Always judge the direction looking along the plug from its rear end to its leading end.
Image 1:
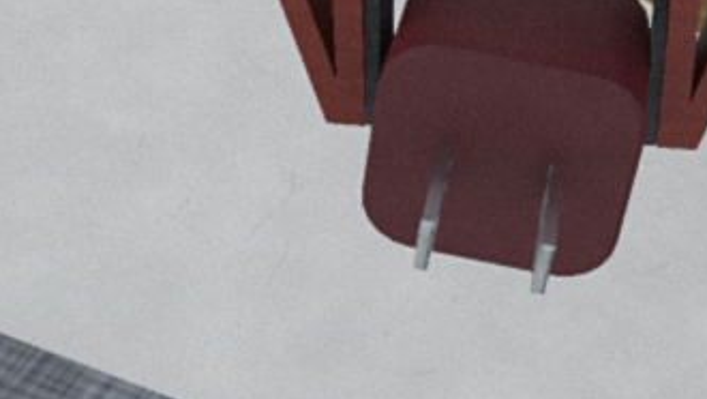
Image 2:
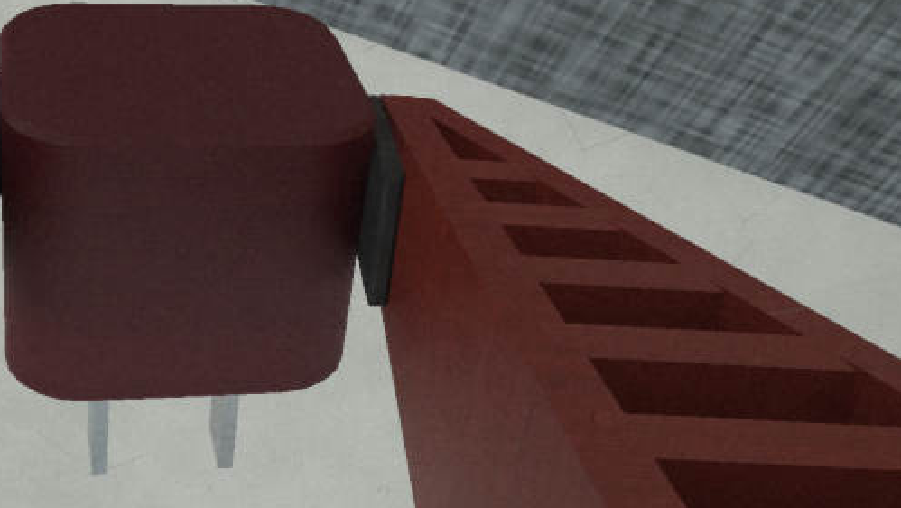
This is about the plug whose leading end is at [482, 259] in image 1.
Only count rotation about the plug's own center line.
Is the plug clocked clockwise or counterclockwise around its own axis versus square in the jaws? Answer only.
Counterclockwise

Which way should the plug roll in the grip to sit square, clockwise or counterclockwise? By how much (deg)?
8.4 degrees clockwise
